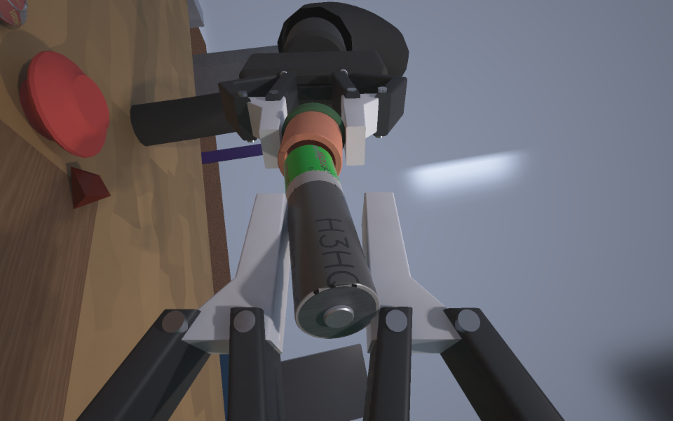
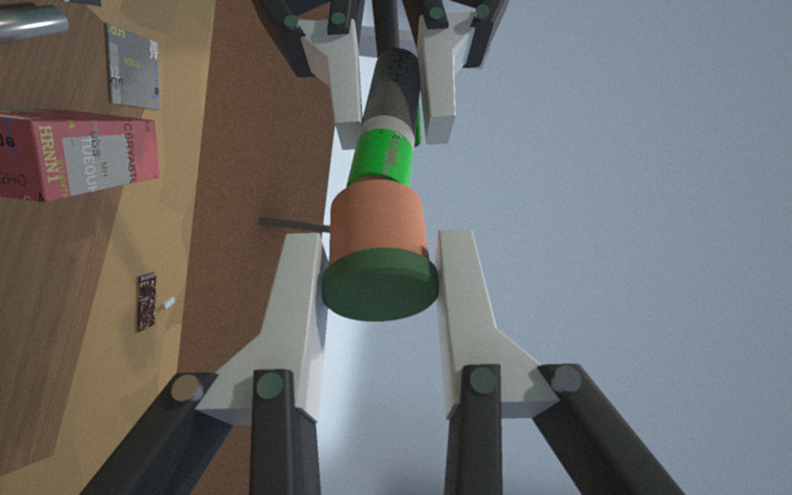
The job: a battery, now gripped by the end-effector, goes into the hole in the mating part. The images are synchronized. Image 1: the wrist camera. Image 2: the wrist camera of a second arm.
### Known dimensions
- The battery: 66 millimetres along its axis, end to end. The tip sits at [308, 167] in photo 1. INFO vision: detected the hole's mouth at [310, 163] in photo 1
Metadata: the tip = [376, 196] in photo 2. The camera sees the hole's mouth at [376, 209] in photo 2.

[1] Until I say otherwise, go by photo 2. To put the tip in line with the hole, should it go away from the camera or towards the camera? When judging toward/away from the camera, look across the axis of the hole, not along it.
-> towards
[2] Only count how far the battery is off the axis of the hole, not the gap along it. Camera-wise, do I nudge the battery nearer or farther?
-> nearer
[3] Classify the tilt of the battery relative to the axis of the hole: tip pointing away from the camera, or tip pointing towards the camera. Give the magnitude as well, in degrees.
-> towards, 2°
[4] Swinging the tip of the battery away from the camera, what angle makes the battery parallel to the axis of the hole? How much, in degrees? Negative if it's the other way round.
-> +2
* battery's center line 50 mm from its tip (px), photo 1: [328, 263]
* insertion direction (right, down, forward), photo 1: [0.00, -0.62, 0.79]
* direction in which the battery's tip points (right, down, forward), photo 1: [-0.17, -0.57, 0.80]
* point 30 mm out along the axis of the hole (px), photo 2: [372, 135]
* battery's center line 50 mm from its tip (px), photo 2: [394, 93]
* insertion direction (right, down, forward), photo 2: [0.07, 0.84, -0.54]
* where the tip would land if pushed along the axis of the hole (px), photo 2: [377, 214]
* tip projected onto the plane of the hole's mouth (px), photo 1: [310, 158]
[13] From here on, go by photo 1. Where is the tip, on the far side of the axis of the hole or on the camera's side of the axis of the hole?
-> camera's side
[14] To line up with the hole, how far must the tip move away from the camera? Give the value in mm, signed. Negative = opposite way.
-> +2.0
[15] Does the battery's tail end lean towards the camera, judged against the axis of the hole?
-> yes
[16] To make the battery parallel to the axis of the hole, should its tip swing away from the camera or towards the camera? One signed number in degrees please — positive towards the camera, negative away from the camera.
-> +4
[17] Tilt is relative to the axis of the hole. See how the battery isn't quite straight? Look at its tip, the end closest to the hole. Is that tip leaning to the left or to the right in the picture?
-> Left
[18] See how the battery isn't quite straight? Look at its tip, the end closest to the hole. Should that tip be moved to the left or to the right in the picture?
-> Right
